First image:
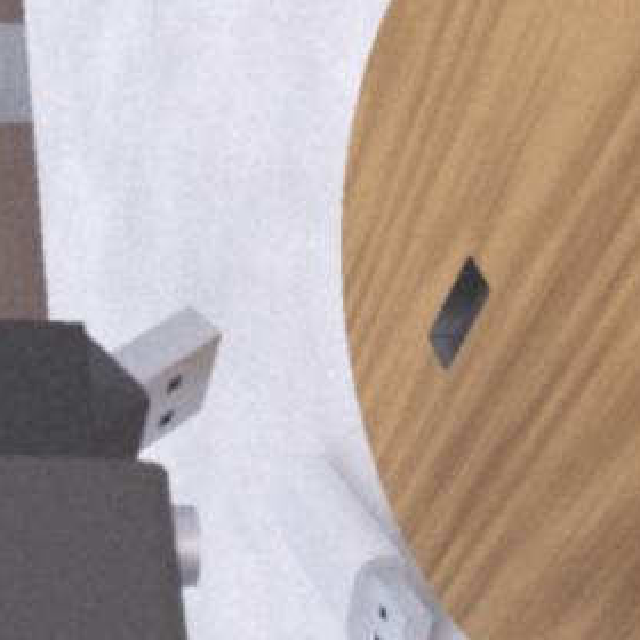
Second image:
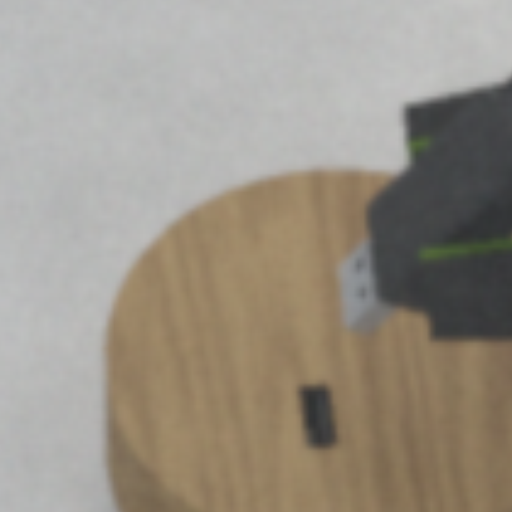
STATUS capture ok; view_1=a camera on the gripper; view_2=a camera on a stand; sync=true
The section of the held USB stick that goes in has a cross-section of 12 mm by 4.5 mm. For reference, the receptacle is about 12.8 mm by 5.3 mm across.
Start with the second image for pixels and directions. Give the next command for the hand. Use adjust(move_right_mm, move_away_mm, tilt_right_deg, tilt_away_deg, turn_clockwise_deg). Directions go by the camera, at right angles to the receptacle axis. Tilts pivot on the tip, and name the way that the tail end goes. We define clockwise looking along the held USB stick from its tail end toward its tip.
adjust(-4.6, -0.7, -31, 0, -1)
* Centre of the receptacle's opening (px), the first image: (457, 314)
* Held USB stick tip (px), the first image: (196, 358)
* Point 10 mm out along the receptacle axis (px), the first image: (367, 316)
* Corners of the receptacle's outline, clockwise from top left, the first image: (469, 251), (491, 289), (446, 374), (426, 336)
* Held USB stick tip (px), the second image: (353, 301)
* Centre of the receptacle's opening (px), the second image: (317, 416)
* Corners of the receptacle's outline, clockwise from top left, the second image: (297, 385), (329, 383), (339, 446), (306, 449)
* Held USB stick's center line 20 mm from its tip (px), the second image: (424, 233)
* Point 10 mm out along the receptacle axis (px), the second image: (319, 378)
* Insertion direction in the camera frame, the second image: [0.00, 0.65, 0.76]
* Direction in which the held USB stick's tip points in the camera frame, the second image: [-0.51, 0.54, 0.67]
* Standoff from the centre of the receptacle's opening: 29 mm
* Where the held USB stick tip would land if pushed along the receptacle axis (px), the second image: (346, 414)
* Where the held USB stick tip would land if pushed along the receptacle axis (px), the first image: (476, 349)
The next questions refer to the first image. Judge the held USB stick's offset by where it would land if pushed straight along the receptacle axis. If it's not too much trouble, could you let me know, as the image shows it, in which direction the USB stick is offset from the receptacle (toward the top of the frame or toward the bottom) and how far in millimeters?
Toward the bottom of the frame, 4 mm
